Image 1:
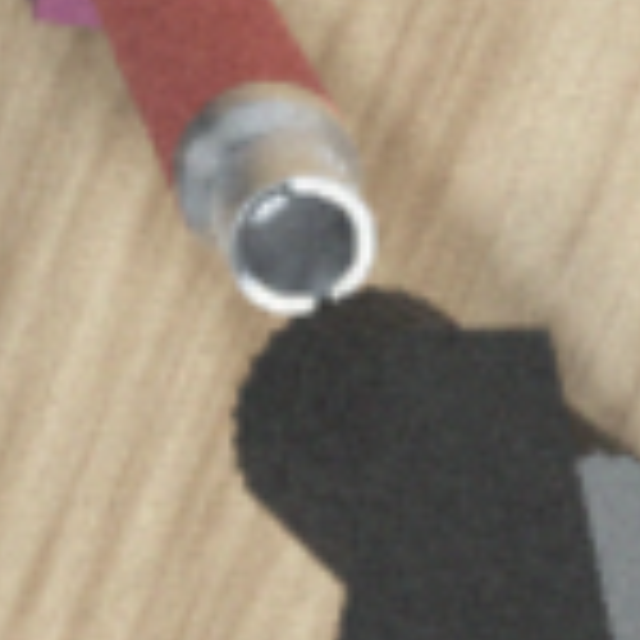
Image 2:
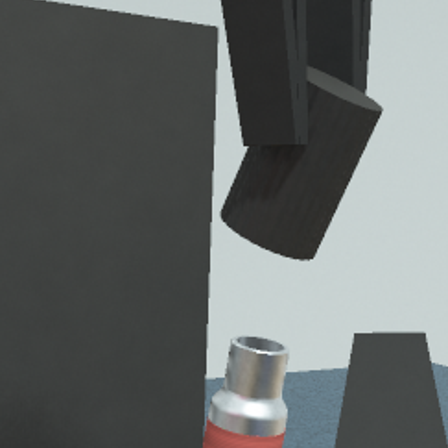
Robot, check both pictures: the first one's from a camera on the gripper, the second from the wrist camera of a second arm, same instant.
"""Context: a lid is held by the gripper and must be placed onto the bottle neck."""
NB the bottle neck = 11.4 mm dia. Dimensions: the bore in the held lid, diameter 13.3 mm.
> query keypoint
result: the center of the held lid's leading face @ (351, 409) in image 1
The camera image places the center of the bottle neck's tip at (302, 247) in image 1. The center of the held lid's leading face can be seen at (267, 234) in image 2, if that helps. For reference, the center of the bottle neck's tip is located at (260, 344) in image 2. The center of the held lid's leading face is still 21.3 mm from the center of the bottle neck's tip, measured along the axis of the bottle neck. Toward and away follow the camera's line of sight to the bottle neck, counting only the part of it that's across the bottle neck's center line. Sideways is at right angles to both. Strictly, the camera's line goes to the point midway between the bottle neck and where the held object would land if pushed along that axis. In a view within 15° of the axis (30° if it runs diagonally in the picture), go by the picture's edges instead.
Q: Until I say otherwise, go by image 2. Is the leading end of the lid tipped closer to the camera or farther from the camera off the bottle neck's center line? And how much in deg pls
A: farther, 7 degrees
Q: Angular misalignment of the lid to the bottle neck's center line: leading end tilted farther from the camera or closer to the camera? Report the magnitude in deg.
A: farther, 7 degrees
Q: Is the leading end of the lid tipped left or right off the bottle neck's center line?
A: left
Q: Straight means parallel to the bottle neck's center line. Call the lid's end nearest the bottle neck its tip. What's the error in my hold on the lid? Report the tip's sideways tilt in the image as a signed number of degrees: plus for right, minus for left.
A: -14°
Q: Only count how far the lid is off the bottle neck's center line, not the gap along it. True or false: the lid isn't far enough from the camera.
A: True
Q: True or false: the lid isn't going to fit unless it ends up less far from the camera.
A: False
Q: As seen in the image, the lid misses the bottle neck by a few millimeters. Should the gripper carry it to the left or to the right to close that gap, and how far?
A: To the right, 2.3 mm
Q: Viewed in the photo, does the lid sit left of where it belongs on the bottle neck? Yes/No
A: Yes
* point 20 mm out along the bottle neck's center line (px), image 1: (358, 358)
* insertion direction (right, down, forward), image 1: [-0.24, -0.49, 0.84]
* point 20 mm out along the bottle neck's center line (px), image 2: (278, 241)
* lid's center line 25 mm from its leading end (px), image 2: (323, 109)
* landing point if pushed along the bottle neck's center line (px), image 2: (248, 345)
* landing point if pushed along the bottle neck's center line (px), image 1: (293, 287)
